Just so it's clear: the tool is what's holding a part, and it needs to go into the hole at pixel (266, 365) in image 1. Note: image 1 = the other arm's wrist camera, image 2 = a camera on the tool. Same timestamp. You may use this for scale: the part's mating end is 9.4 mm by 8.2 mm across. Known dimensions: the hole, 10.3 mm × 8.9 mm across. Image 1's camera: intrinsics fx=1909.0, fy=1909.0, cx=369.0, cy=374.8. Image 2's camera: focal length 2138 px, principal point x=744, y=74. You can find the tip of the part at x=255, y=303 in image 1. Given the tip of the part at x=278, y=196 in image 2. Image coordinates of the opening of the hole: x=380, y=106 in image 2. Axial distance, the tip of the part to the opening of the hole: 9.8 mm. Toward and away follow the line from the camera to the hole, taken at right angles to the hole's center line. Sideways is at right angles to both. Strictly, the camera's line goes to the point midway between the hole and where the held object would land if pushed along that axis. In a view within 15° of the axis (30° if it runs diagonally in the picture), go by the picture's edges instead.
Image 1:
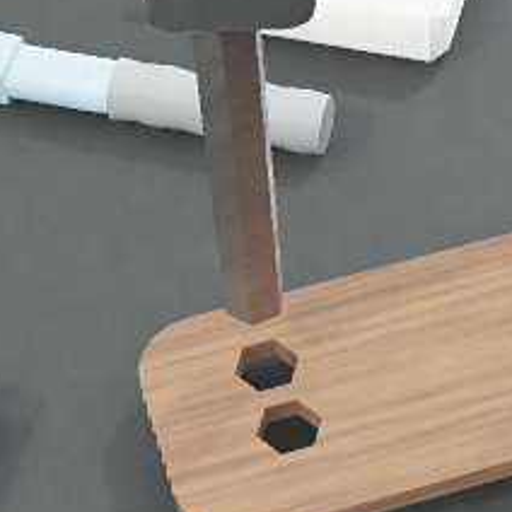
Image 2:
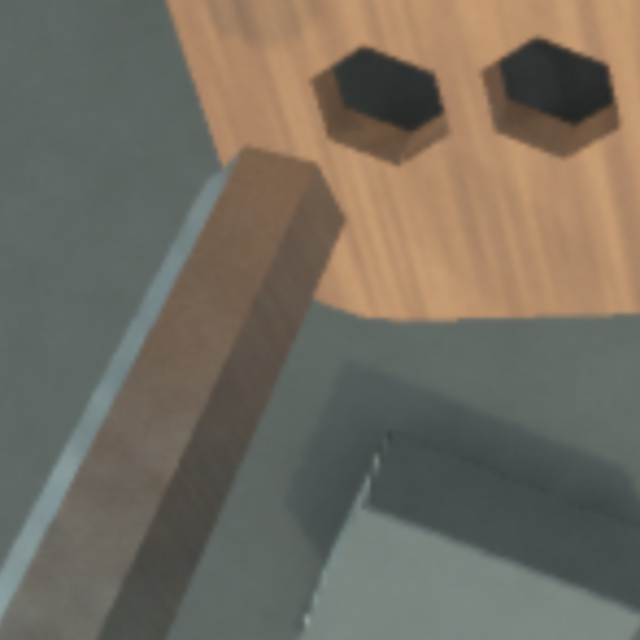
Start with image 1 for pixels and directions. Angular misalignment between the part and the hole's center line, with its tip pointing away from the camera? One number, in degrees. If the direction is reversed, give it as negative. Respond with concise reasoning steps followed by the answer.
If it were straight, the part would be seen about 39° from end-on
It's seen about 39° from end-on
Its back end leans 39 - 39 = 0°
So: 0

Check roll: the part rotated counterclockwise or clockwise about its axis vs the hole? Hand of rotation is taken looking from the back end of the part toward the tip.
counterclockwise

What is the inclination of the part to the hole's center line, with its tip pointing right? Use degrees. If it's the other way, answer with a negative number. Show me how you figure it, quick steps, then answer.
Tip at x=255, y=303
50 mm back along its center line: x=229, y=61
If it were straight, that would be at x=229, y=61
The difference has a component of 0.0 px left
At about 7.78 px/mm, that's 0.0 / 7.78 = 0.0 mm
Its back end leans asin(0.0 / 50) = 0° that way
So: 0

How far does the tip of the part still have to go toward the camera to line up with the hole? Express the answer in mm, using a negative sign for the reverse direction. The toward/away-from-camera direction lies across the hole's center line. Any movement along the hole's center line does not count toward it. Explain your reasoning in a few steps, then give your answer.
Image 1: tip at x=255, y=303, hole at x=266, y=365
Image 2: tip at x=278, y=196, hole at x=380, y=106
Let g be the gap along the axis, d the offset away from image 1's camera, and s the offset to the right in image 1
s ≈ -0.8 mm
In image 1 it looks 9.3 mm out along the axis: 0.6 g + 0.8 d = 9.3
In image 2 it looks -3.7 mm across the axis (right is positive): -0.93 d - 0.36 s = -3.7
Solving: g = 9.8 mm, d = 4.3 mm
So: 4.3
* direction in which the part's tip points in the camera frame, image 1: [0.02, 0.59, 0.81]
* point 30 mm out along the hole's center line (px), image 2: x=246, y=411
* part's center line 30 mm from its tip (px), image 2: x=113, y=539
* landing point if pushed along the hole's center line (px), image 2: x=320, y=109
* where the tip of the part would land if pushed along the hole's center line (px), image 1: x=259, y=343
